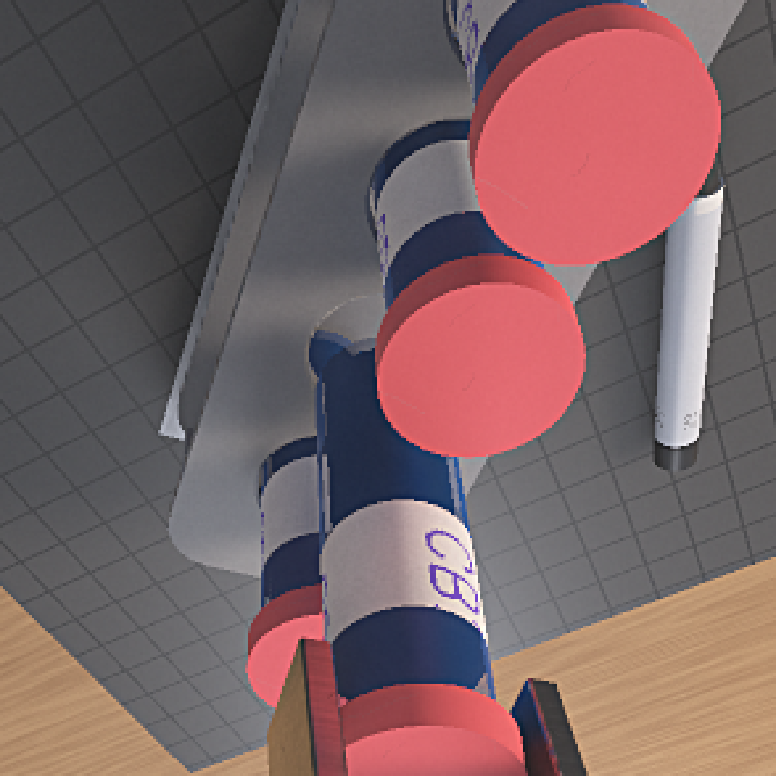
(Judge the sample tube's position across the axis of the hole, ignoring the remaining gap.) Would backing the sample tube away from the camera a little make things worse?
Yes
